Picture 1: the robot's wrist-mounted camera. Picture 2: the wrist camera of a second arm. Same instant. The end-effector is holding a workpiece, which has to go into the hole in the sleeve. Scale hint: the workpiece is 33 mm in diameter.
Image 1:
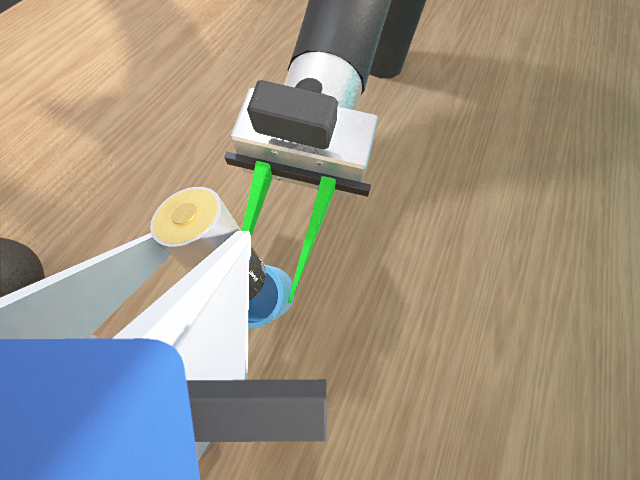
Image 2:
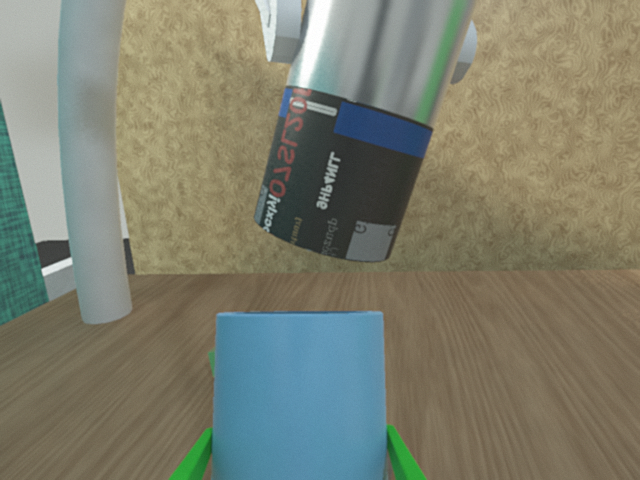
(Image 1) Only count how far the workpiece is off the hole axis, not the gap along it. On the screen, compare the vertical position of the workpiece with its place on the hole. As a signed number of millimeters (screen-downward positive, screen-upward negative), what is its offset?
-10 mm
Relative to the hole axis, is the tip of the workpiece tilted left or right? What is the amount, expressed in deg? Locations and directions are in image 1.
Right, 10°
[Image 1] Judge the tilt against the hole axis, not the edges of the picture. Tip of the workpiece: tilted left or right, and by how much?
Right by 10°
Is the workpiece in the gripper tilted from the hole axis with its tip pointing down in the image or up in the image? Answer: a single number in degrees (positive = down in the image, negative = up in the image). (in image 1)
+27
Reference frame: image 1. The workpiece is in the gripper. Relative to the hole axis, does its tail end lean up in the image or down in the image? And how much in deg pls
Up, 27°
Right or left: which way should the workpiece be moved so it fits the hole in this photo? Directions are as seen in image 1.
right
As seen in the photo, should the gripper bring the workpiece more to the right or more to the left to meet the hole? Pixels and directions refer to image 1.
It should bring it more to the right.
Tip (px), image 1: (238,279)
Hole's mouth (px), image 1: (251,295)
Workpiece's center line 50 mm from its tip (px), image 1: (197,229)
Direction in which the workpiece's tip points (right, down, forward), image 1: [0.20, 0.55, 0.81]
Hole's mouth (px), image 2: (300,312)
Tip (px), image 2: (322,234)
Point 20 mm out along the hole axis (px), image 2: (300,232)
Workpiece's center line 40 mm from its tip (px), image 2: (374,57)
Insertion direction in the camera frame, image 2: [0.01, 0.99, -0.15]
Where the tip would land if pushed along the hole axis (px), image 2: (323,313)
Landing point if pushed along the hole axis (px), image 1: (246,279)
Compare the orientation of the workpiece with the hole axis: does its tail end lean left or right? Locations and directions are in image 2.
Right
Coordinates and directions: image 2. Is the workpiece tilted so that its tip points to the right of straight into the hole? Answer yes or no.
no
